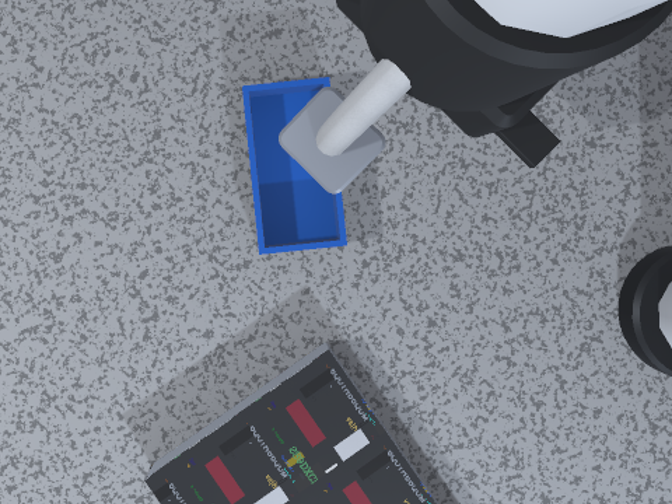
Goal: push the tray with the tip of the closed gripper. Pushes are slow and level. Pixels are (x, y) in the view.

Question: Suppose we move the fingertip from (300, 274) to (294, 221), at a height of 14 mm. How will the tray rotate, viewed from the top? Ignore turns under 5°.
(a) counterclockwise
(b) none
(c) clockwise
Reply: b
